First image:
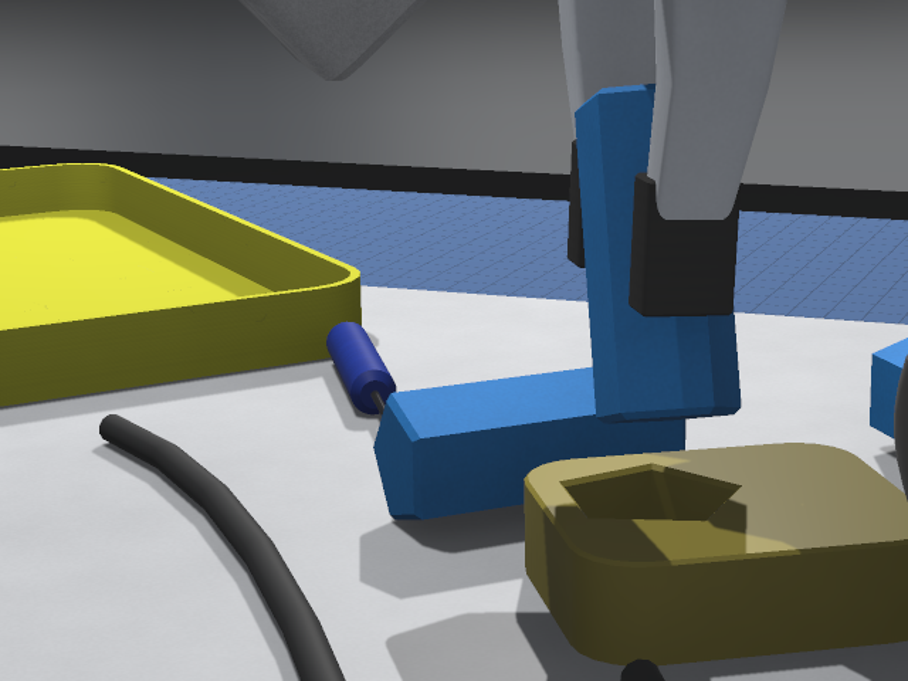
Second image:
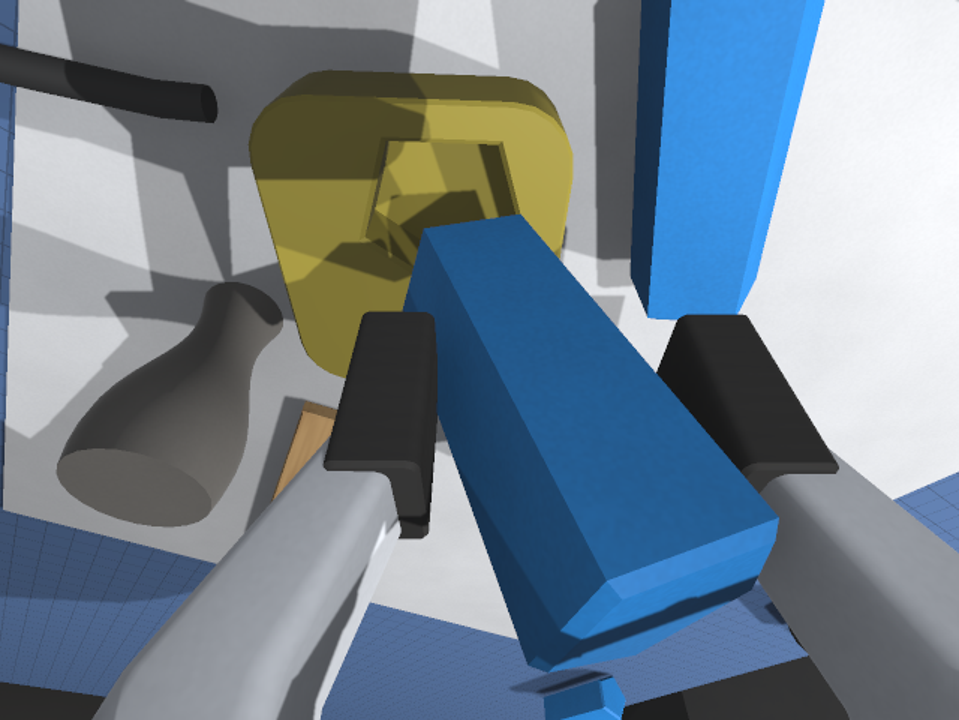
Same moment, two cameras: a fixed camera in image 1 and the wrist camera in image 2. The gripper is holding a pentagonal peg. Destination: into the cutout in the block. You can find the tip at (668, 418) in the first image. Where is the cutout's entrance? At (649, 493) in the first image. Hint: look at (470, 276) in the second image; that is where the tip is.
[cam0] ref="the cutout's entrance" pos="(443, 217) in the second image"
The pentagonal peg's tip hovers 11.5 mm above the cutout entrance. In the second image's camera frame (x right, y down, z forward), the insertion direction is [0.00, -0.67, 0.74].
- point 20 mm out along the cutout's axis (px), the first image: (649, 381)
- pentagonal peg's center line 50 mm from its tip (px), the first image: (647, 134)
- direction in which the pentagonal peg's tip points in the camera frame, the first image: [0.07, 0.99, -0.08]
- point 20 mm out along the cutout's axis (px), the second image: (435, 277)
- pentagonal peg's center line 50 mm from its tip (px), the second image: (625, 543)
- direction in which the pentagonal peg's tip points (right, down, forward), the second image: [-0.32, -0.65, 0.68]
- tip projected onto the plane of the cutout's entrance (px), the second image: (471, 243)
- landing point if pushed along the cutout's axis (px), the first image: (668, 481)
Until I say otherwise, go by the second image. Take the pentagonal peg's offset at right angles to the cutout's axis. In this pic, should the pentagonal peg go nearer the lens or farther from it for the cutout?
Nearer
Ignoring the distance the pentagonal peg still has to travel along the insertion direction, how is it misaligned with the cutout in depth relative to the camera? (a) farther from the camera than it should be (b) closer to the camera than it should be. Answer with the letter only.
a
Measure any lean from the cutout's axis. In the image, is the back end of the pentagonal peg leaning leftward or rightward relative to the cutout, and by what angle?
Rightward, 19°
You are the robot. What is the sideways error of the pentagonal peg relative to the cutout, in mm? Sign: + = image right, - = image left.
+6 mm
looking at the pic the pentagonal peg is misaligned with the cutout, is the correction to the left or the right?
to the left
